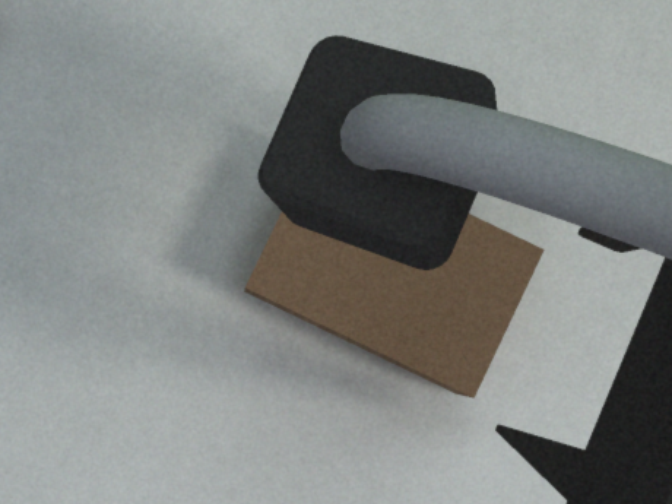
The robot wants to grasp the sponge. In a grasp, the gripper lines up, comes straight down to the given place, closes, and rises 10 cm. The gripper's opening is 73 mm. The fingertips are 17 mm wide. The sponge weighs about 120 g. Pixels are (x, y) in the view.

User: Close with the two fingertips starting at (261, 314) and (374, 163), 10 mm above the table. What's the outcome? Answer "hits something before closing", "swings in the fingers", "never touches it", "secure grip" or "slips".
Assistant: secure grip
